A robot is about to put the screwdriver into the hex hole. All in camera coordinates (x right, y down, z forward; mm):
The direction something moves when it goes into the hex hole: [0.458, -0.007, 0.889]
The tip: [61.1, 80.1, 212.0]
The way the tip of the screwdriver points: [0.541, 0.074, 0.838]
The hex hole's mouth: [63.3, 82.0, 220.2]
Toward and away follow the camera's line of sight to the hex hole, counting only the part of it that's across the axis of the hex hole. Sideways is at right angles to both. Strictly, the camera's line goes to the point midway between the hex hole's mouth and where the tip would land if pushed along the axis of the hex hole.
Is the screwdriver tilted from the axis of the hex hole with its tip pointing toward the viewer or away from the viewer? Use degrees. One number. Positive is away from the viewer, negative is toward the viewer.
1

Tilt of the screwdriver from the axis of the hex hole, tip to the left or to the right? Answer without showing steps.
right

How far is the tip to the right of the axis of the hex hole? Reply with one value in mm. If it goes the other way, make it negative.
1

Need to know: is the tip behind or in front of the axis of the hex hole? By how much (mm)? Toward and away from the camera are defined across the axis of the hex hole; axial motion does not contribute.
in front, 3 mm
